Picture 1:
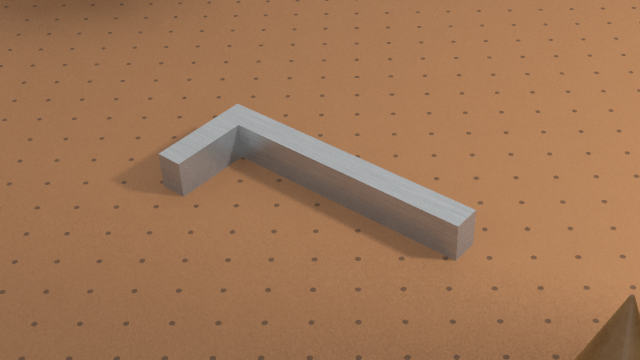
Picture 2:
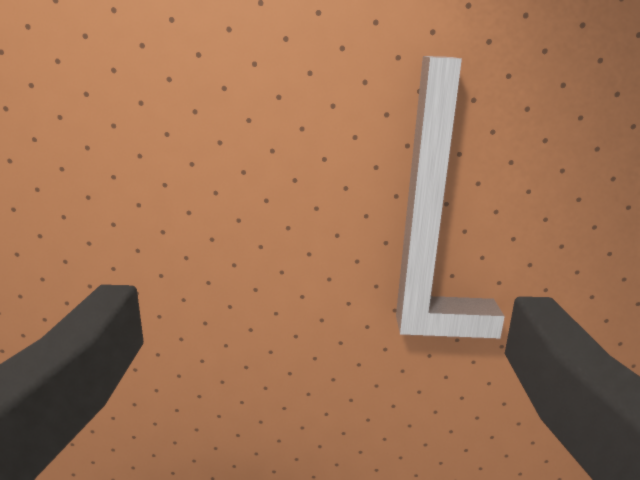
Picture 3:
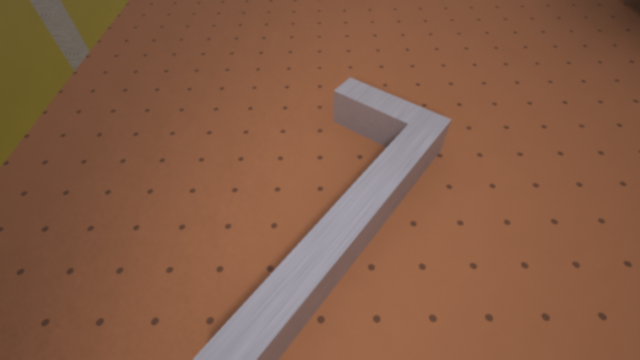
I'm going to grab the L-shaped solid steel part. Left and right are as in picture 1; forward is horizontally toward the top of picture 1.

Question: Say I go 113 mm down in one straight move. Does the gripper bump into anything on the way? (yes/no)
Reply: no
